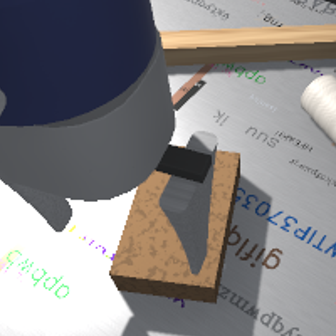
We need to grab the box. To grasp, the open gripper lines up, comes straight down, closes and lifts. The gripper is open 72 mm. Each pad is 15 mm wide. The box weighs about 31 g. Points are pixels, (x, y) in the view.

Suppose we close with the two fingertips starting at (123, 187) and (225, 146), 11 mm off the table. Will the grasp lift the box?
No
